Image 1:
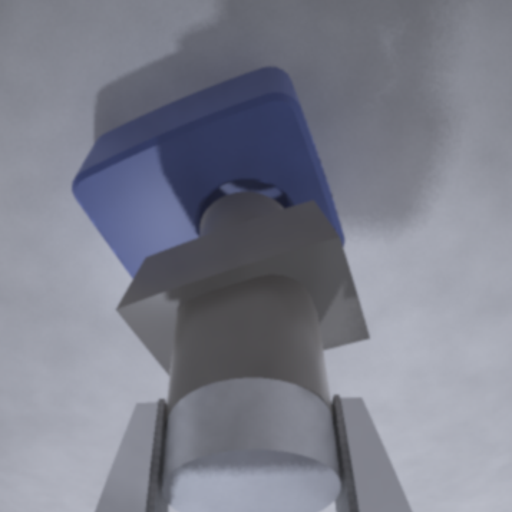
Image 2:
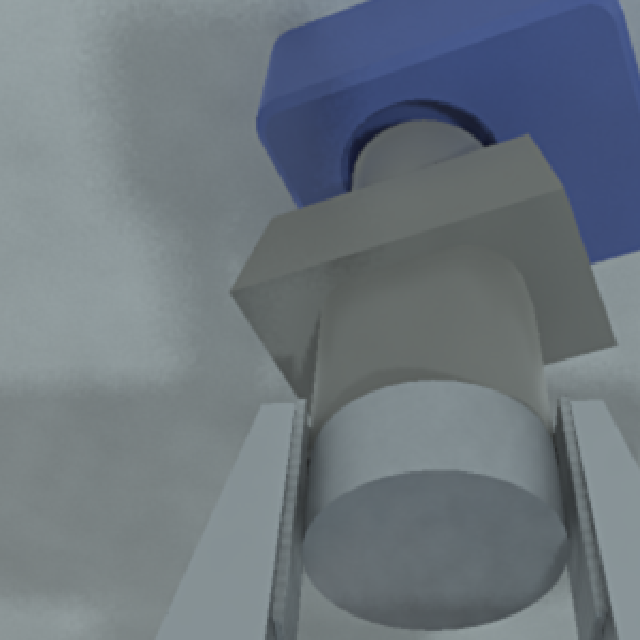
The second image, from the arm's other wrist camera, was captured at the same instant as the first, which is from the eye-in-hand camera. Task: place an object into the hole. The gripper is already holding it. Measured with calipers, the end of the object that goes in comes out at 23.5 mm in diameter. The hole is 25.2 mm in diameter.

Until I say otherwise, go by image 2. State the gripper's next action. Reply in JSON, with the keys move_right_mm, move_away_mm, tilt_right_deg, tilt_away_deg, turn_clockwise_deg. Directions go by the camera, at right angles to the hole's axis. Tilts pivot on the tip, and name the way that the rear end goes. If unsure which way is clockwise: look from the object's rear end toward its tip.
{"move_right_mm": -0.3, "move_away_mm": 0.0, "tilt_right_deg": 0, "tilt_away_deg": 0, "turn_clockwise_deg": 0}
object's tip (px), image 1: (245, 228)
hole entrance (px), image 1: (246, 223)
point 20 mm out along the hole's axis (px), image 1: (247, 269)
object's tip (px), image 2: (423, 178)
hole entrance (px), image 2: (421, 171)
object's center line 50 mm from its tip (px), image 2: (430, 395)
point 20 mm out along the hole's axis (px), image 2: (424, 243)
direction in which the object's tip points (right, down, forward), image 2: [-0.01, -0.63, 0.78]
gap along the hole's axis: 2.4 mm
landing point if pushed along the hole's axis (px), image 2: (423, 171)
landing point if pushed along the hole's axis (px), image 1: (245, 223)
